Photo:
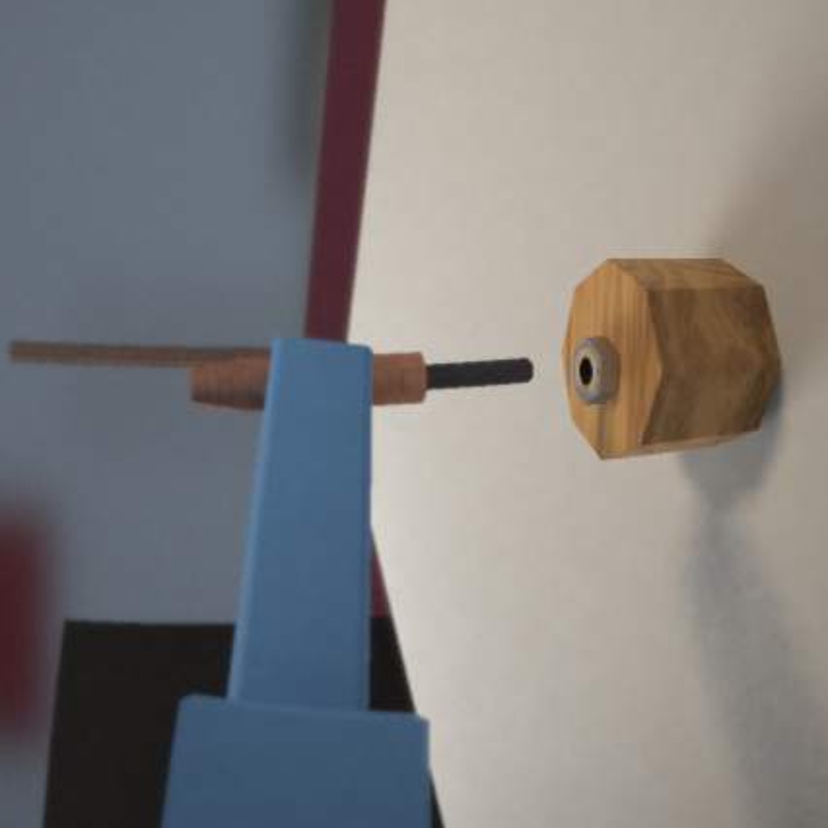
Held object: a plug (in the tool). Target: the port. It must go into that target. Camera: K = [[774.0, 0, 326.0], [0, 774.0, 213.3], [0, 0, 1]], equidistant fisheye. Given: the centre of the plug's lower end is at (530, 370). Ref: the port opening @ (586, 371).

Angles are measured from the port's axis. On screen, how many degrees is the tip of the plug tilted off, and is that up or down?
2°, up
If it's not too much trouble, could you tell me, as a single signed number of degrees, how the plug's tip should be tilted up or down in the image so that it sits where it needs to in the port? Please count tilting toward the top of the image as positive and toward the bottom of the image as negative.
-2°
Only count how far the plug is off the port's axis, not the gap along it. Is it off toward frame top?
Yes
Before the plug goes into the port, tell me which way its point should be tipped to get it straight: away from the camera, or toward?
Away
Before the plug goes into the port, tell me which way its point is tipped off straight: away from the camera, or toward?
Toward
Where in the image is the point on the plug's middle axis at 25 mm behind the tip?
(375, 380)
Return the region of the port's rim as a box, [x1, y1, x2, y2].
[579, 356, 592, 385]
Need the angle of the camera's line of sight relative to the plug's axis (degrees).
68°
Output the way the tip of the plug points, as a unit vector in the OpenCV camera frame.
[0.99, -0.01, 0.13]
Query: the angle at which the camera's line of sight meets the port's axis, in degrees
62°
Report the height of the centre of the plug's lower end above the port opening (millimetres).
10 mm
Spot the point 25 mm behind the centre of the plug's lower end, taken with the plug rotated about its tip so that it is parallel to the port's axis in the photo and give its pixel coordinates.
(375, 374)
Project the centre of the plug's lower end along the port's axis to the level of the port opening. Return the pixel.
(583, 367)
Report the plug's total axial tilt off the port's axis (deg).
3°
